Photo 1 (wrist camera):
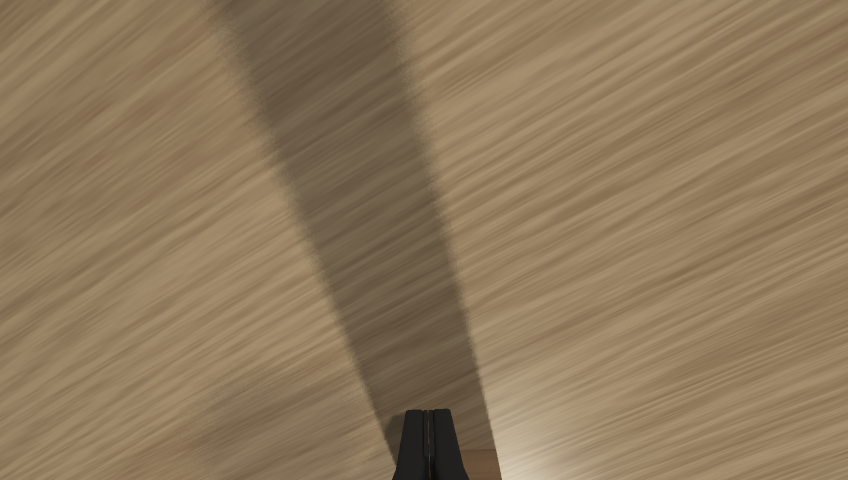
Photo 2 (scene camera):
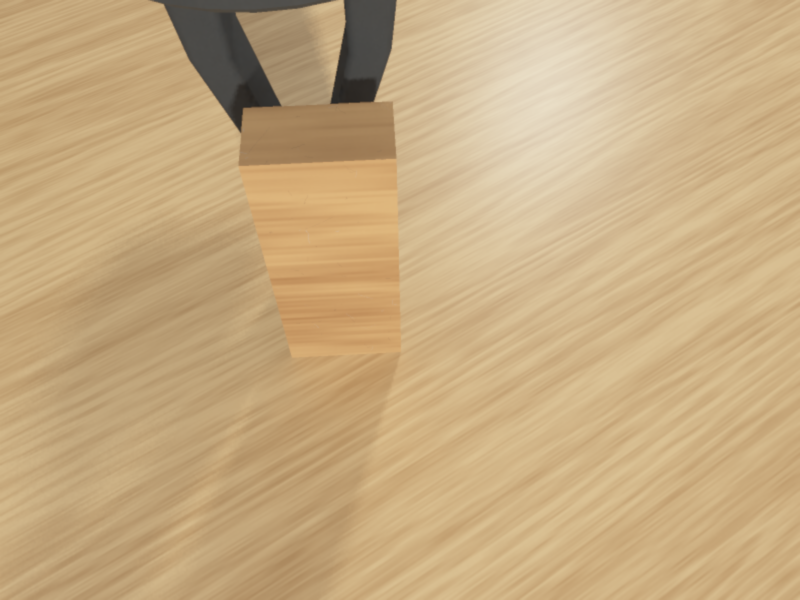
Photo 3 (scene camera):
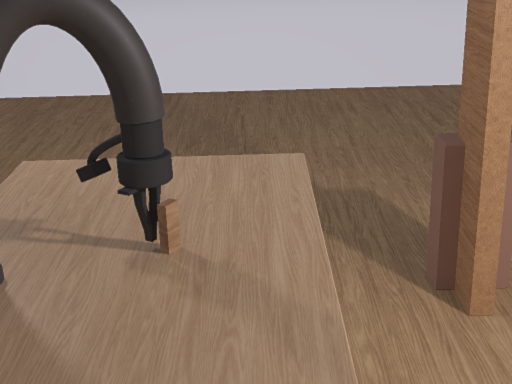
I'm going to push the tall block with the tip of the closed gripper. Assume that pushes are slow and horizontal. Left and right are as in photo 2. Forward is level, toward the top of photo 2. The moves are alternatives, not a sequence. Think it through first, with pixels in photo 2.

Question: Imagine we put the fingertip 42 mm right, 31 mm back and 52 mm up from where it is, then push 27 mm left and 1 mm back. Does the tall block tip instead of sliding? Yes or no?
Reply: Center of mass: (334, 249)
Path: (474, 176) to (354, 181)
The push is 65 mm up, and the edge of the base is 16 mm past the center of mass.
Tipping takes table friction over about 0.2, and most tables have more.
Answer: Yes

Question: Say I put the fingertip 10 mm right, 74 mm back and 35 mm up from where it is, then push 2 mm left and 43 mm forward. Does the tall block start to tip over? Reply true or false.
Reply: Center of mass: (334, 249)
Path: (332, 382) to (331, 223)
The push is 48 mm up, and the edge of the base is 8 mm past the center of mass.
Tipping takes table friction over about 0.2, and most tables have more.
Answer: true
